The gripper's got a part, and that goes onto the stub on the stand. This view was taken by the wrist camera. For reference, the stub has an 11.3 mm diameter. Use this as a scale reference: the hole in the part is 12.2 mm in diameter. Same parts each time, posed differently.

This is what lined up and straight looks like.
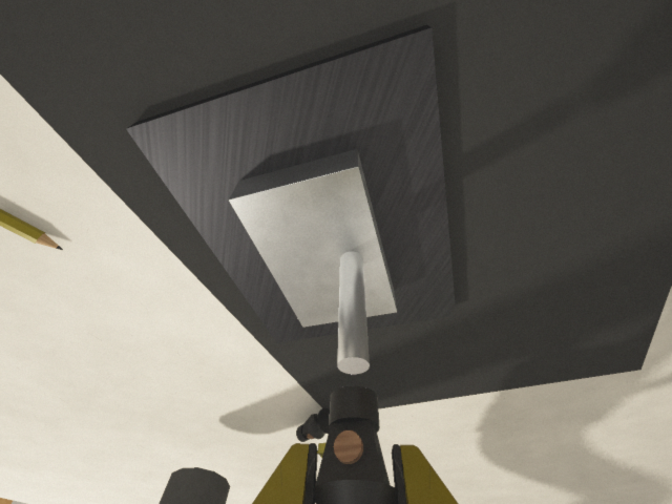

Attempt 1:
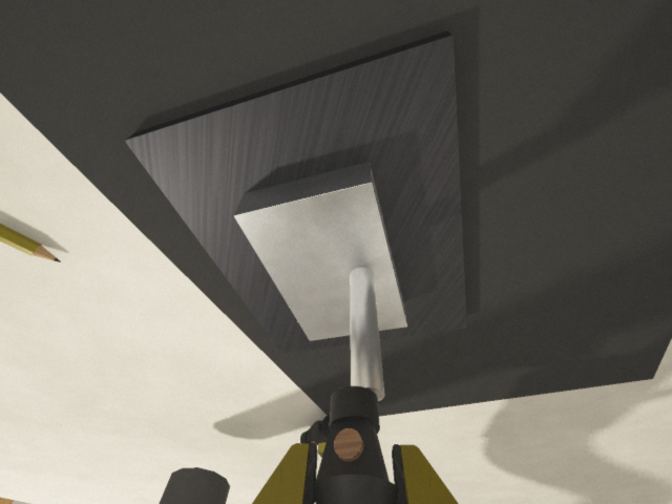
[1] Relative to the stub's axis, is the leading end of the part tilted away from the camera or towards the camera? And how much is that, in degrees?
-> Away, 5 deg
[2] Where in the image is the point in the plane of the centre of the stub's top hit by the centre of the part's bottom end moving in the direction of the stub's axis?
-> (354, 394)
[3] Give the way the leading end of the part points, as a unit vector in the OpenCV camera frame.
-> [0.03, -0.59, 0.80]

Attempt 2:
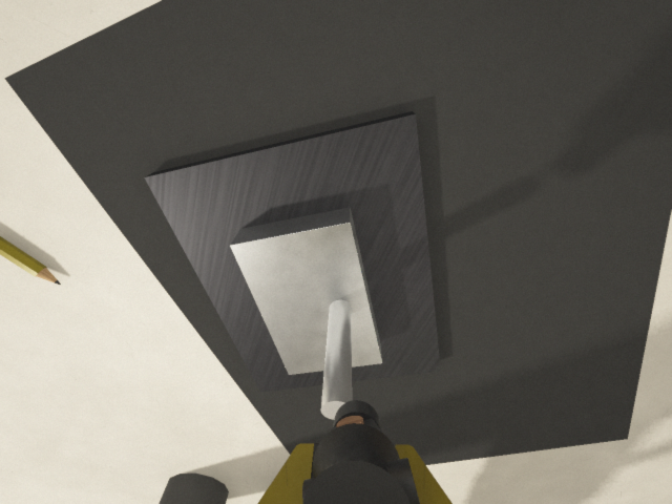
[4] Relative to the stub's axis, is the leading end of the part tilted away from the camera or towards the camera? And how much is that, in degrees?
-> Away, 35 deg
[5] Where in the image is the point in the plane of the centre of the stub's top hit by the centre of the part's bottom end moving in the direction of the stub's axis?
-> (356, 405)
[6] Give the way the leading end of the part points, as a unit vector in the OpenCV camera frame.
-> [0.07, 0.07, 1.00]

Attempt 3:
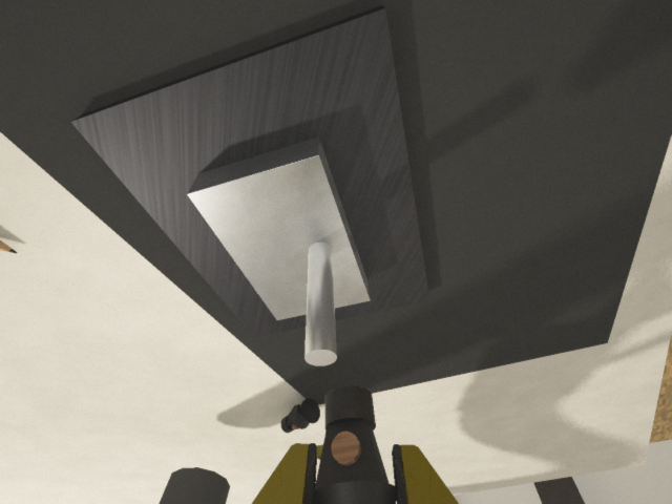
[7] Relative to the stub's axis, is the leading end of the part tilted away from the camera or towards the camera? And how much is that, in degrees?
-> Away, 1 deg
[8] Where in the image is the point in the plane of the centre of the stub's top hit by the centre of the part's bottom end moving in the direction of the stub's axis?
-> (346, 360)
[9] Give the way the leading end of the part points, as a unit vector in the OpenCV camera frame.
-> [-0.04, -0.67, 0.74]

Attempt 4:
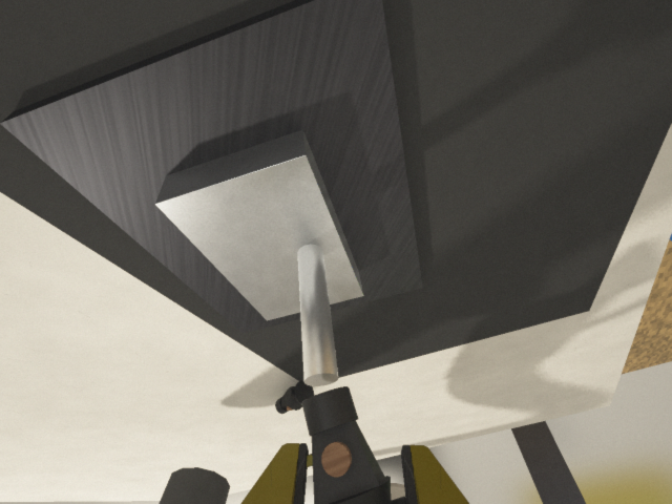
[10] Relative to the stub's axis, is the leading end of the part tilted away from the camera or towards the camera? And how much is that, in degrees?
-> Towards, 11 deg
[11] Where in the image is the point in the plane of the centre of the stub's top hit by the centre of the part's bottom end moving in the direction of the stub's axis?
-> (323, 378)
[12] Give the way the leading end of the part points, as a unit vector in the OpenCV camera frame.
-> [-0.30, -0.83, 0.48]

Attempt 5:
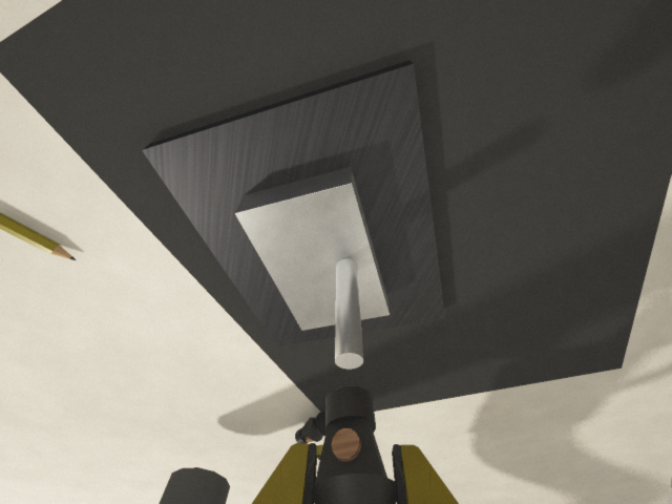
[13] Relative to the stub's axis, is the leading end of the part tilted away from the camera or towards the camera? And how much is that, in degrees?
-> Away, 3 deg
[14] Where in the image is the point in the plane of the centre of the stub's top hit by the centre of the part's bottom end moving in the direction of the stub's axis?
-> (347, 347)
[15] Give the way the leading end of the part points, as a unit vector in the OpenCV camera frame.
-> [-0.03, -0.58, 0.81]
